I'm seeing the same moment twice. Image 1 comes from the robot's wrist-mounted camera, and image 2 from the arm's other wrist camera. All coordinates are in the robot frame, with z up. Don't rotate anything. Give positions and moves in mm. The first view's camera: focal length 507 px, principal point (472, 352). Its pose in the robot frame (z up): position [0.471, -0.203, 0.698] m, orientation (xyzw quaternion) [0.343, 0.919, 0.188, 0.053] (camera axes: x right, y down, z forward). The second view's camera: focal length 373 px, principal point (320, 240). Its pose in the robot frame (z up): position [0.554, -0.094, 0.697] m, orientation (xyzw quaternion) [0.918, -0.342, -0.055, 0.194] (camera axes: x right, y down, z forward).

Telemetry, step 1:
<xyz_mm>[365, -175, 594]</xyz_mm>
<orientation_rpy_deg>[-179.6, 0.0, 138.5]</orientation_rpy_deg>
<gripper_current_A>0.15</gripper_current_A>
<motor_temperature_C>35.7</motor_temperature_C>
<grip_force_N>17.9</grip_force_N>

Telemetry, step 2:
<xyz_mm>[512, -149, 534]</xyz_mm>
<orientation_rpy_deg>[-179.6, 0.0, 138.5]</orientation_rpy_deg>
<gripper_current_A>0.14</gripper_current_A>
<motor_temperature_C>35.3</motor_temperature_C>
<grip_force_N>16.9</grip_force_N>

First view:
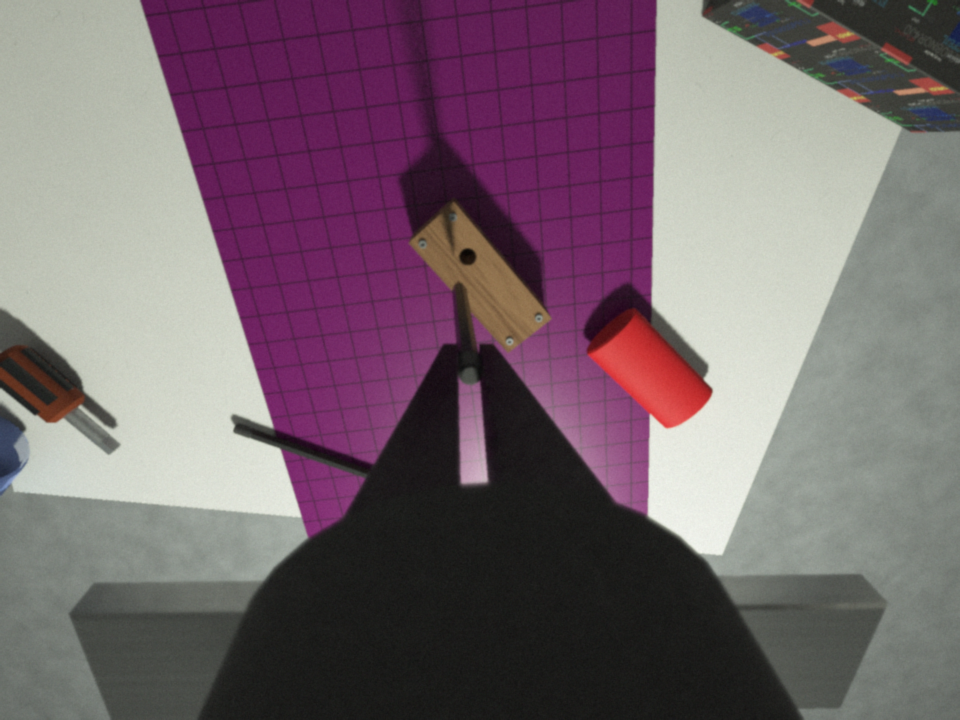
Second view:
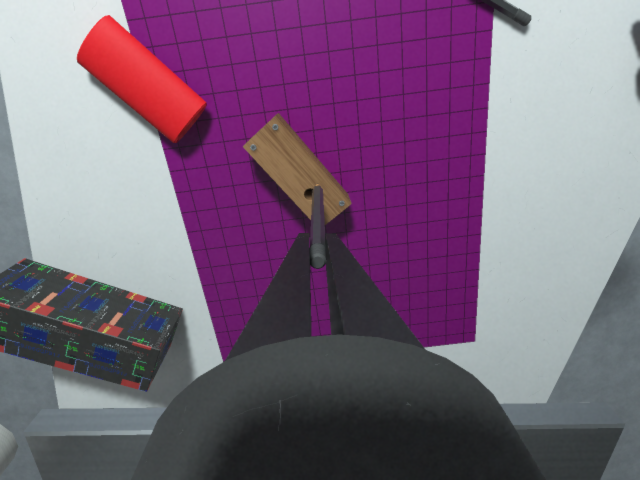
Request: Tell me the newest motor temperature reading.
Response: 35.3 C
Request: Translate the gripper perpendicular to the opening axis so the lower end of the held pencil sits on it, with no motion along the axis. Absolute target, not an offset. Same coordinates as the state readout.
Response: [501, -154, 534]
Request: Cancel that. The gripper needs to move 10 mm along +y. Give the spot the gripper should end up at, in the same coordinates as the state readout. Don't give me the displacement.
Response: [512, -139, 534]
